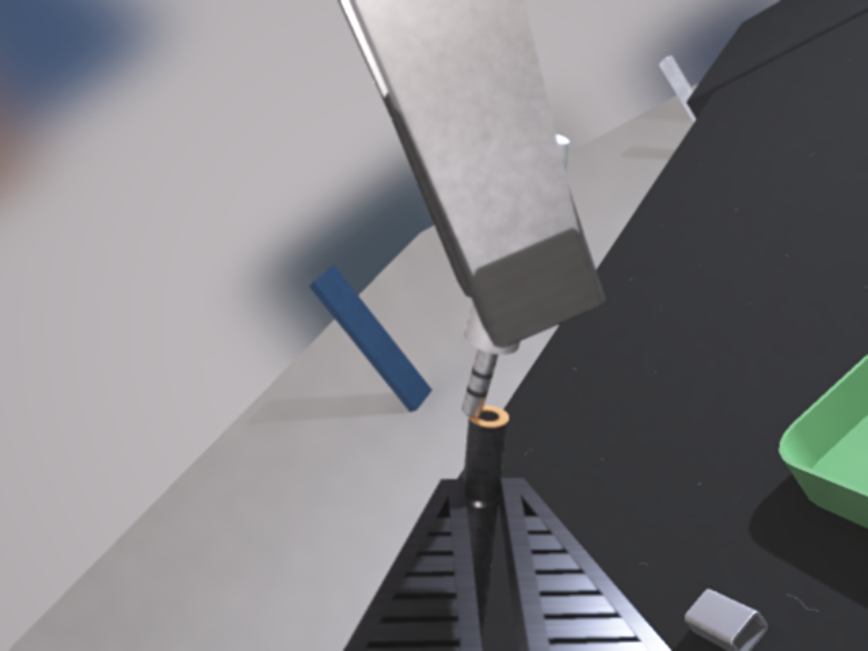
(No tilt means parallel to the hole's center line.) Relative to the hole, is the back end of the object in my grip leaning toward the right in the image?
Yes
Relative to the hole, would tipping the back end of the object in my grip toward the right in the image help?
No
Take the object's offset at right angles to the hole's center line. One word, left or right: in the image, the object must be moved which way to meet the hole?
right
